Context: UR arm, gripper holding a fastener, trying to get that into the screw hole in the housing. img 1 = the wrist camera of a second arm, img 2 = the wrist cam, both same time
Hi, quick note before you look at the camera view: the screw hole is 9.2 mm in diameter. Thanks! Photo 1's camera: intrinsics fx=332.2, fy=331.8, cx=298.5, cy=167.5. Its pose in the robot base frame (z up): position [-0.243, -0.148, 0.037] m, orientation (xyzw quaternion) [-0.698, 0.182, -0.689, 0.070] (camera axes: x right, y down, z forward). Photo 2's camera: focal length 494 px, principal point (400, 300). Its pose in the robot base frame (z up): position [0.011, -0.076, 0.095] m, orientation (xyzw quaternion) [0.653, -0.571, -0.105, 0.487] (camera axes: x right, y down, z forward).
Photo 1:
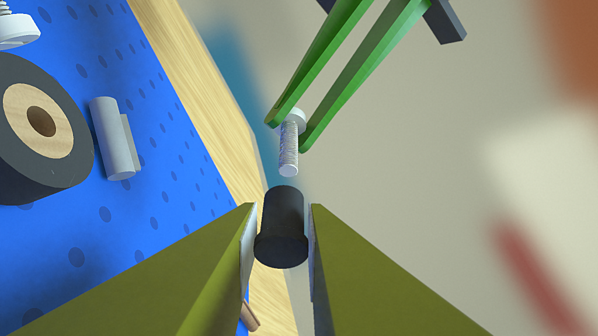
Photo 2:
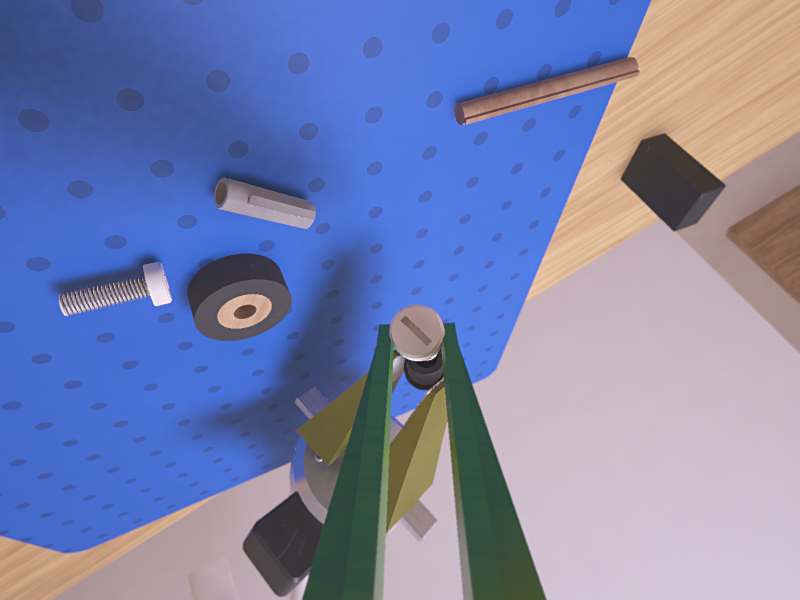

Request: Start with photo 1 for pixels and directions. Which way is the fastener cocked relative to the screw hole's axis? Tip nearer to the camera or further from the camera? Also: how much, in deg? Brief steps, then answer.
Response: Tip at (288, 171)
30 mm back along its center line: (289, 122)
If it were straight, that would be at (290, 129)
The difference has a component of 7.7 px nearer to the camera
At about 1.82 px/mm, that's 7.7 / 1.82 = 4.2 mm
Its back end leans asin(4.2 / 30) = 8° that way, so its tip points further from the camera
=> 8° further
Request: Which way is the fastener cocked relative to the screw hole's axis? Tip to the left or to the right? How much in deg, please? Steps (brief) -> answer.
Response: Tip at (288, 171)
30 mm back along its center line: (289, 122)
If it were straight, that would be at (290, 129)
The difference has a component of 0.8 px to the left
At about 2.15 px/mm, that's 0.8 / 2.15 = 0.4 mm
Its back end leans asin(0.4 / 30) = 1° that way, so its tip points to the right
=> 1° right
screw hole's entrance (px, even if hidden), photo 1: (284, 198)
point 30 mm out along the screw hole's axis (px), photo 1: (286, 149)
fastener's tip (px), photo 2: (427, 349)
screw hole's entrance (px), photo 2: (425, 355)
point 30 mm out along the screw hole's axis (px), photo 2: (426, 332)
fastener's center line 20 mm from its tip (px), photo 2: (420, 338)
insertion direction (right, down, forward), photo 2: [0.04, 0.34, 0.94]
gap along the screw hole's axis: 14.8 mm
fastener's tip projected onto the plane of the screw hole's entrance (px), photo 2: (426, 359)
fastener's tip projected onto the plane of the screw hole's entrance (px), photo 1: (287, 197)
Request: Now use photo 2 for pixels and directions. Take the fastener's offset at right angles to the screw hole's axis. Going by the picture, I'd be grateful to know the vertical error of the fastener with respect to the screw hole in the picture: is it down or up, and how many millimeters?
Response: Down, 1.3 mm
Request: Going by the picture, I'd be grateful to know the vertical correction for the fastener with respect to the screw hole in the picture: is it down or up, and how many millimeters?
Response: Up, 1.3 mm
